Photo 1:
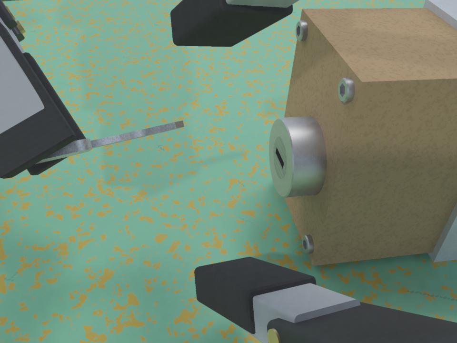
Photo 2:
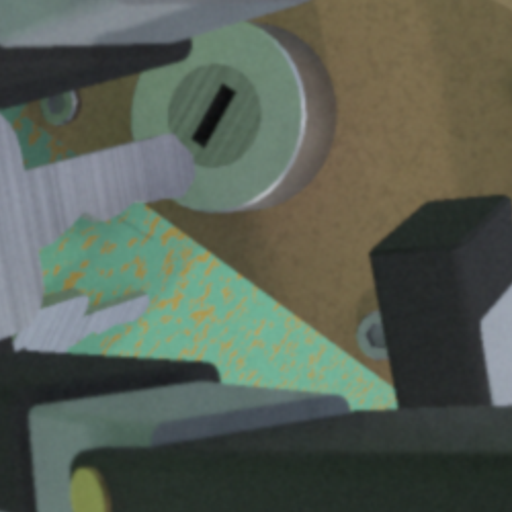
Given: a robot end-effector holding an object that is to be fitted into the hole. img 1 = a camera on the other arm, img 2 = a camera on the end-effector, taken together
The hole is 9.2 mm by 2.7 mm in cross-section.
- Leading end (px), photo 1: [182, 124]
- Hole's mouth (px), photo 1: [279, 157]
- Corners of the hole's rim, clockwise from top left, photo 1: [276, 146], [284, 163], [283, 169], [275, 152]
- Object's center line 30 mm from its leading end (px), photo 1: [84, 146]
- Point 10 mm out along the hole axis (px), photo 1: [251, 159]
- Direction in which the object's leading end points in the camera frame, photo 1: [0.91, -0.25, 0.32]
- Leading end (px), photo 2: [187, 166]
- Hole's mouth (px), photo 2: [213, 115]
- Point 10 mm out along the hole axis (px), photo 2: [179, 114]
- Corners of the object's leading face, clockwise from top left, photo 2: [179, 156], [192, 154], [195, 176], [182, 177]
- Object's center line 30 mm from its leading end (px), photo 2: [12, 216]
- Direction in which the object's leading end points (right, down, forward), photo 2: [0.70, -0.23, 0.68]
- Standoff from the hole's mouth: 33.1 mm
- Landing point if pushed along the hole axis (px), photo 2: [302, 163]
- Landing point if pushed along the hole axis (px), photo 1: [284, 118]
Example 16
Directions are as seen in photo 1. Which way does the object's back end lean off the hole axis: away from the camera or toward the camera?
Toward
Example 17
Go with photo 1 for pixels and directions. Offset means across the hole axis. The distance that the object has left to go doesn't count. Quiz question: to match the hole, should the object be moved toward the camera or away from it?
Away from it
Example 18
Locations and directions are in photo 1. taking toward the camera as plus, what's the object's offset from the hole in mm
+7.5 mm
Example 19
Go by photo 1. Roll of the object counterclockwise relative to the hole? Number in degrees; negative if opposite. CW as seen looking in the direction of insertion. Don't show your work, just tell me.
38
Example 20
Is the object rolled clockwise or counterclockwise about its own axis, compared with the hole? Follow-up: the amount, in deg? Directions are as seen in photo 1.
Counterclockwise, 38 deg
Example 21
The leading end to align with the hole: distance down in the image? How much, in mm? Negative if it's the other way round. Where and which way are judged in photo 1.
12.8
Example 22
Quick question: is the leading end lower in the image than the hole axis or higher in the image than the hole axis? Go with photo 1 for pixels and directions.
Higher
